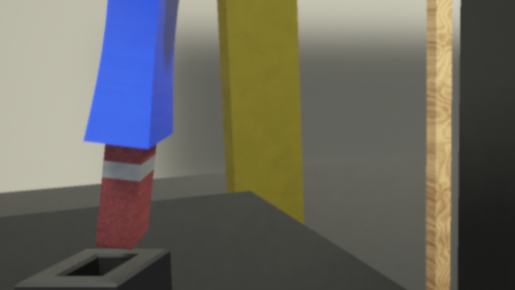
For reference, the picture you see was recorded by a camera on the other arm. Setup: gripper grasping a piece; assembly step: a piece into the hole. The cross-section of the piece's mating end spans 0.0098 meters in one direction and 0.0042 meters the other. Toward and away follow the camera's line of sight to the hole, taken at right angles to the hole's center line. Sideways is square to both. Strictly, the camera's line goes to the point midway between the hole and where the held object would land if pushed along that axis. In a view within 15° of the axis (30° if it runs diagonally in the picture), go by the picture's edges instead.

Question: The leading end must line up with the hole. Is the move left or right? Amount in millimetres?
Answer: 2.9 mm left

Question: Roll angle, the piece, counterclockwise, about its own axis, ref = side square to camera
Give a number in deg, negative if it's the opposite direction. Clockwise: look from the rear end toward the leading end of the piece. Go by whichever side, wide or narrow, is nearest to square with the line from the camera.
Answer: -10

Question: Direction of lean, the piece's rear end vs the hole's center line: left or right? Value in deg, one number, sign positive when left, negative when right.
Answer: -8

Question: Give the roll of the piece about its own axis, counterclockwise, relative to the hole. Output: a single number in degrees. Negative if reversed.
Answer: 11

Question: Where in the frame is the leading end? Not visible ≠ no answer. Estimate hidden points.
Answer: (123, 239)

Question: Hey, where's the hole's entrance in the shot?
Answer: (99, 264)

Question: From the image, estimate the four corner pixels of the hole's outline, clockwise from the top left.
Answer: (58, 275), (98, 254), (135, 254), (100, 275)

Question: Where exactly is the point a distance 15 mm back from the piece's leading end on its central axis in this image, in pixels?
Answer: (134, 120)

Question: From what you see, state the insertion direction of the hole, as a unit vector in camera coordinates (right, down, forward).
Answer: [0.00, 0.99, 0.13]

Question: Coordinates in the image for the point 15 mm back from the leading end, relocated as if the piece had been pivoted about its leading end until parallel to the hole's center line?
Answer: (116, 119)

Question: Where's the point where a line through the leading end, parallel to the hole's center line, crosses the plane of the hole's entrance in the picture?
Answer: (124, 262)
